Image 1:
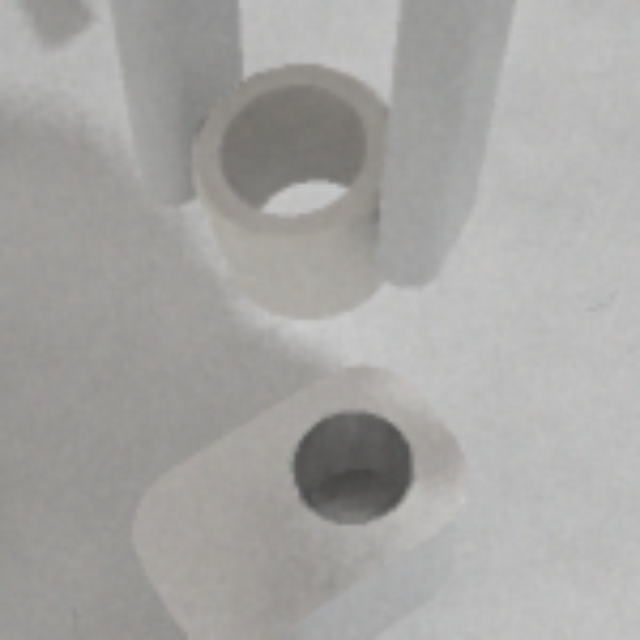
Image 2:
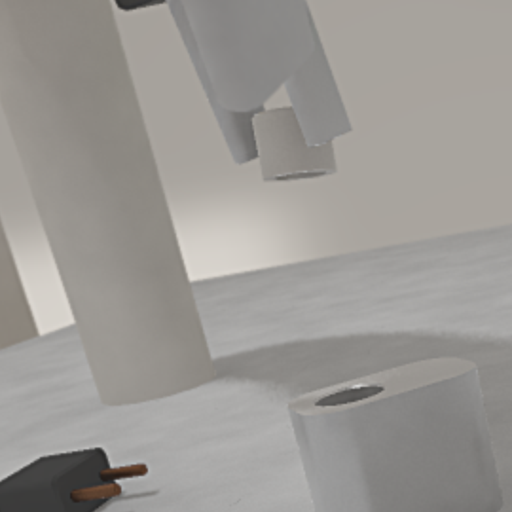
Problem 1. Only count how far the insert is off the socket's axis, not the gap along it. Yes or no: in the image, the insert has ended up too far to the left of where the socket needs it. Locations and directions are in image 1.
Yes

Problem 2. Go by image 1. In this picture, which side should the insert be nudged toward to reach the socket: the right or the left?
It should be nudged toward the right.

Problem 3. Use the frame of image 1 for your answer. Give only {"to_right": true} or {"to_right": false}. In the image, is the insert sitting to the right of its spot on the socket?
{"to_right": false}

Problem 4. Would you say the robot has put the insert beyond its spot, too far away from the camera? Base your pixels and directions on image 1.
Yes

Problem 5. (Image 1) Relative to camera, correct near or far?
Near

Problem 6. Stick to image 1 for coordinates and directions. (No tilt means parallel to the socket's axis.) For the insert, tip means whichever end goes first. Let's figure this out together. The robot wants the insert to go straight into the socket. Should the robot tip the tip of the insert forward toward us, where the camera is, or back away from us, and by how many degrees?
Forward toward us, 5 degrees.

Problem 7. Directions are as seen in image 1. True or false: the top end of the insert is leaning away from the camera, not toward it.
False

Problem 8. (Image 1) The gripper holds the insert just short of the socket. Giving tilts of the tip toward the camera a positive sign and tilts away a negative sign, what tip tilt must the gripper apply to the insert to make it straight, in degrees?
+5°
